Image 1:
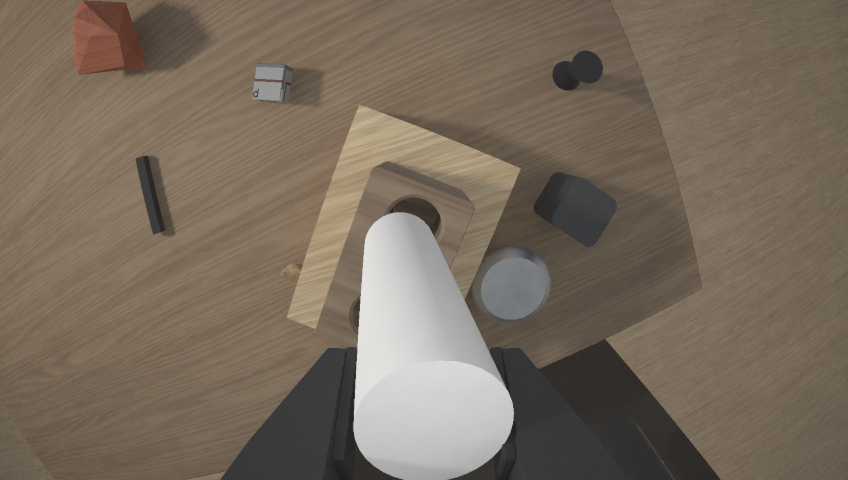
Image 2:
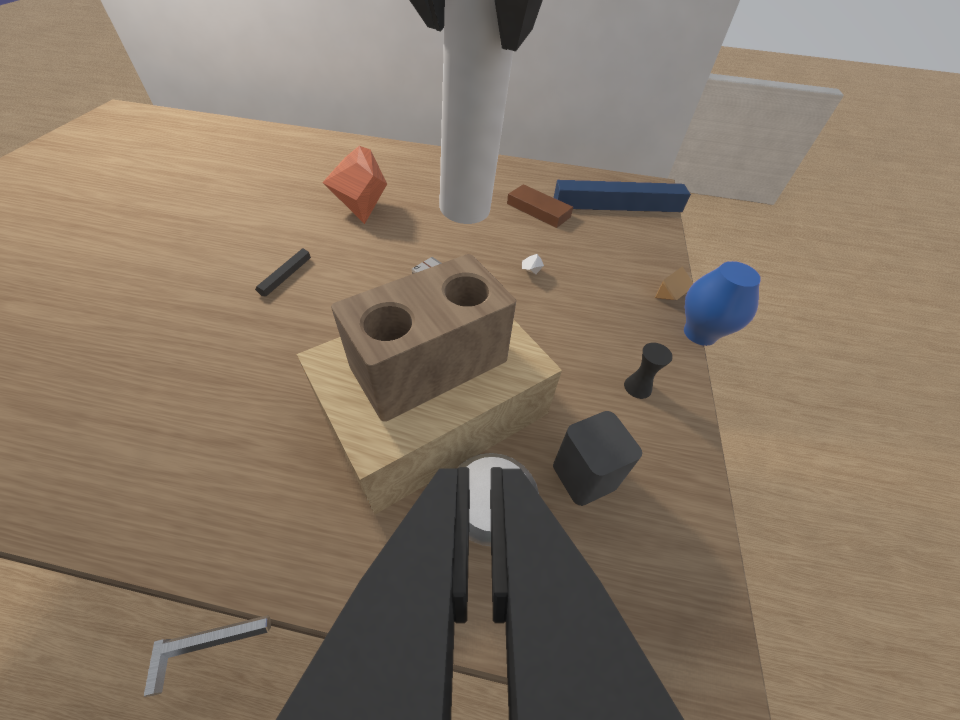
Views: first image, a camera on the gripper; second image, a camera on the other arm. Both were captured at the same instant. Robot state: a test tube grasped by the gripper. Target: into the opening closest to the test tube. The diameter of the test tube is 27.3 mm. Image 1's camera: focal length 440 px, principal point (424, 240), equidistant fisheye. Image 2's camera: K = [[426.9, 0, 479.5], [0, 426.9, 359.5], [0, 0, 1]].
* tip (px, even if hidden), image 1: (399, 245)
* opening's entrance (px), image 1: (413, 225)
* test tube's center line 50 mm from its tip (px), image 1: (409, 296)
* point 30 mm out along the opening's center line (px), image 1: (412, 238)
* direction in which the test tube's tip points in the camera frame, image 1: [-0.11, -0.27, 0.96]
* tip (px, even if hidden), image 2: (464, 208)
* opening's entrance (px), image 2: (466, 288)
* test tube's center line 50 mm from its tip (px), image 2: (473, 113)
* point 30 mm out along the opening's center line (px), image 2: (468, 249)
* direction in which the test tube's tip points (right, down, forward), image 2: [-0.10, 0.54, 0.84]
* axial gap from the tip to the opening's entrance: 0.0534 m
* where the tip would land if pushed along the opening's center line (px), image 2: (463, 284)
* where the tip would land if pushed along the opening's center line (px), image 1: (405, 221)
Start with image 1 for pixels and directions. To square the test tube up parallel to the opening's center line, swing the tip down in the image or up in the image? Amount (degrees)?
down, 3.1°
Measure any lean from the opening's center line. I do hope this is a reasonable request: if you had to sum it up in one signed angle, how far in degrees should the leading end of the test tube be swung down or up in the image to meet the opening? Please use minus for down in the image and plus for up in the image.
-3.1°
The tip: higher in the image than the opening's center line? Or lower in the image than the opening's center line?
higher
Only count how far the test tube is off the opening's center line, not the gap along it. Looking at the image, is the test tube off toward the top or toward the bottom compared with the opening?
It's off toward the top of the image.
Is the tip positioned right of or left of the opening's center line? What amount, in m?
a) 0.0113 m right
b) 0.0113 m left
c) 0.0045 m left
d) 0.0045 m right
c
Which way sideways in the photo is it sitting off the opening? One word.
left
